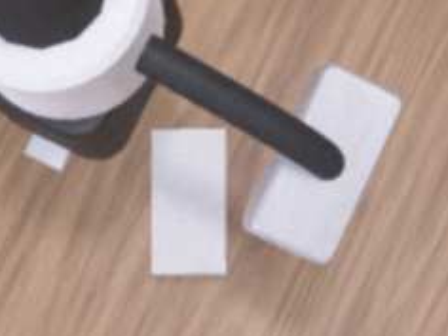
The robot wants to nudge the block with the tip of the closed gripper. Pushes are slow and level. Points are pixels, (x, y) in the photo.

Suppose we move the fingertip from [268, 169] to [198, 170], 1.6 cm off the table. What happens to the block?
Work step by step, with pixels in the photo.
In the photo, it goes mostly left.
The center of mass is at [190, 203].
The push's line passes above the center of mass.
Pushing left, above the center of mass, turns it counterclockwise.
Answer: It slides, and turns counterclockwise by about 20° (seen from above).
